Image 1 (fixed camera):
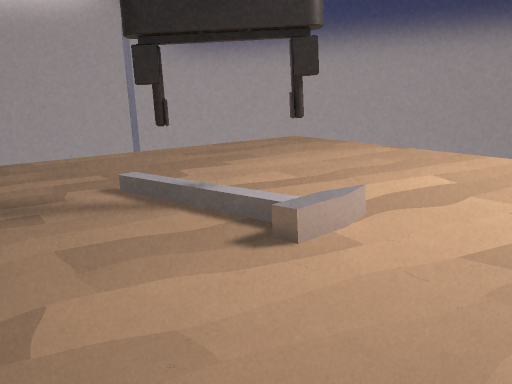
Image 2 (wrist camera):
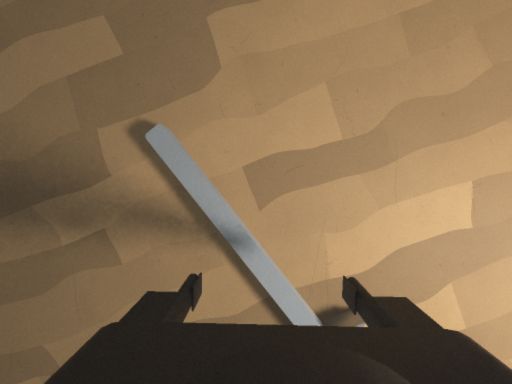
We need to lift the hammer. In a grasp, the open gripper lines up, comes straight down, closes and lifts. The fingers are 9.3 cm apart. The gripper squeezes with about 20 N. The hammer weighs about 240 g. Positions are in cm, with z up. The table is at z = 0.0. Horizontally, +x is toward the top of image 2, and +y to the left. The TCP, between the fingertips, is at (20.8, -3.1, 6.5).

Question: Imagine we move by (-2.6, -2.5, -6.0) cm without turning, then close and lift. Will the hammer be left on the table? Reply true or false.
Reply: false
